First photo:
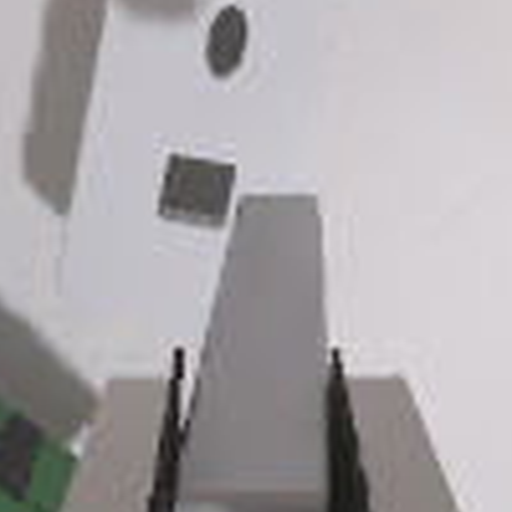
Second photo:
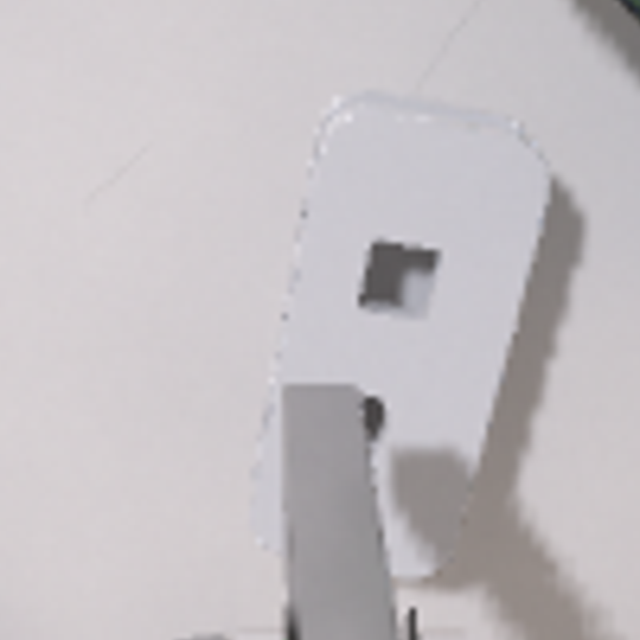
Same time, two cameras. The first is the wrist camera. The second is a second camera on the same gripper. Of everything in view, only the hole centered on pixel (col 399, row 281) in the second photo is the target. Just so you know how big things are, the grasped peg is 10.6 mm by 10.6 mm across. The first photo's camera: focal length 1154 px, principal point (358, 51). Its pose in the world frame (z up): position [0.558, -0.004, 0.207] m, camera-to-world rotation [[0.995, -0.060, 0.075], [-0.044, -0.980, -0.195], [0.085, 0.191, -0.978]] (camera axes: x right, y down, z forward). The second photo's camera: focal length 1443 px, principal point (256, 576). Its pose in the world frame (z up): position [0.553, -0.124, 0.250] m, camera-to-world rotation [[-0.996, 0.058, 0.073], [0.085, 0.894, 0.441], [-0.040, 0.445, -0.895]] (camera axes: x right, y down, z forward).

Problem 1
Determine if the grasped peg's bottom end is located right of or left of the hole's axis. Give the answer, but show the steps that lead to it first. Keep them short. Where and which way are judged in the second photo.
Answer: Leading end at (319, 419), hole at (399, 281)
Gap along the axis ≈ 41.6 mm
Pushed straight in, it lands at (319, 329)
Its miss has a component of 84.0 px left
Scale that way ≈ 6.27 px/mm
Offset = 84.0 / 6.27 = 13.4 mm
=> Left
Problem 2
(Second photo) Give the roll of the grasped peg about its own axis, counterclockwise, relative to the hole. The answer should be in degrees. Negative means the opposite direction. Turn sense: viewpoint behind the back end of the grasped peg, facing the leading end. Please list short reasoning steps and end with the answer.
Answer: Across its leading end, its midline runs from (285, 419) to (354, 419)
Matched to the hole, that would run from (285, 413) to (353, 424)
So it's rolled about 10° counterclockwise
=> 10
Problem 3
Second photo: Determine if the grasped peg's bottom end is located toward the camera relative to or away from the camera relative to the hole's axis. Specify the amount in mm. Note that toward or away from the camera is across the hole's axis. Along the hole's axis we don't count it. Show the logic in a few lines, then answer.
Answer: The second photo: leading end at (319, 419), hole at (399, 281)
The first photo: leading end at (278, 233), hole at (196, 192)
Let g be the gap along the axis, d the offset away from the second photo's camera, and s the offset to the right in the second photo
s ≈ -13.4 mm
In the second photo it looks 15.8 mm out along the axis: 0.26 g + 0.96 d + 0.1 s = 15.8
In the first photo it looks 3.7 mm out along the axis: 0.31 g - 0.92 d + 0.25 s = 3.7
Solving: g = 42.0 mm, d = 6.5 mm
=> Away, 6.5 mm
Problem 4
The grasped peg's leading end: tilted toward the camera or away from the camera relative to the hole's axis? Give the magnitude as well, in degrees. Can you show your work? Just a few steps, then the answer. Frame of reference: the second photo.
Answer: If it were straight, the grasped peg would be seen about 20° from end-on
It's seen about 25° from end-on
Its back end leans 25 - 20 = 5° away from the camera, so its leading end points toward the camera
=> Toward, 5 deg
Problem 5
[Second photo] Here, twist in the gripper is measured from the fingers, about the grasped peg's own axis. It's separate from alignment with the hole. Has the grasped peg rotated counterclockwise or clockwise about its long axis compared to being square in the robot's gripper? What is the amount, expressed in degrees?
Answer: 0 deg
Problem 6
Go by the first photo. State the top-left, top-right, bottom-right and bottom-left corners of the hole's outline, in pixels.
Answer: (168, 152), (237, 165), (224, 231), (155, 219)
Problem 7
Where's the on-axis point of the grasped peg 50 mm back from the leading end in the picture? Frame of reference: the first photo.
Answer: (264, 391)
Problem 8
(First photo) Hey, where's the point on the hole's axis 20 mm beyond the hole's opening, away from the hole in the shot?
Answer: (189, 234)
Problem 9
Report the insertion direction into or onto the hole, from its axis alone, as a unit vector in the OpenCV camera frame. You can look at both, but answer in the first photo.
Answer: [-0.09, -0.19, 0.98]
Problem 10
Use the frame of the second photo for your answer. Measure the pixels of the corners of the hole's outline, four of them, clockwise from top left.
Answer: (371, 238), (443, 252), (427, 322), (356, 309)
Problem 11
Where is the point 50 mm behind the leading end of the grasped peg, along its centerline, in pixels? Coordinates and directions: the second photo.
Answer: (339, 616)
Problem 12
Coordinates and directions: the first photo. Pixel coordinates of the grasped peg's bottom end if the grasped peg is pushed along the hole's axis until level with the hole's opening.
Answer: (274, 146)
